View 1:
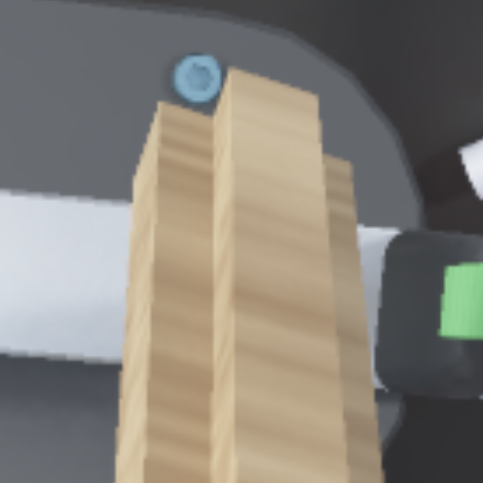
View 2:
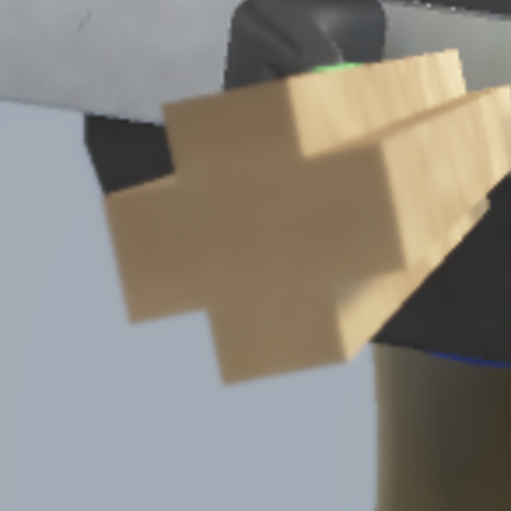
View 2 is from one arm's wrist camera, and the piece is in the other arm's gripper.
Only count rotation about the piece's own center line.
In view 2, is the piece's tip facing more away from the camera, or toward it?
toward

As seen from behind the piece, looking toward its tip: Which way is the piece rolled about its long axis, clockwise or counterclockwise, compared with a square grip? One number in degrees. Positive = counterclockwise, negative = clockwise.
-20

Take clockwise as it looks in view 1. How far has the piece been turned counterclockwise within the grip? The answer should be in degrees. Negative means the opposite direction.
-20

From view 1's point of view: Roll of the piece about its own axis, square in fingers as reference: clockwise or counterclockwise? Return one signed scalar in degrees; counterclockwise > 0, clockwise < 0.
-20
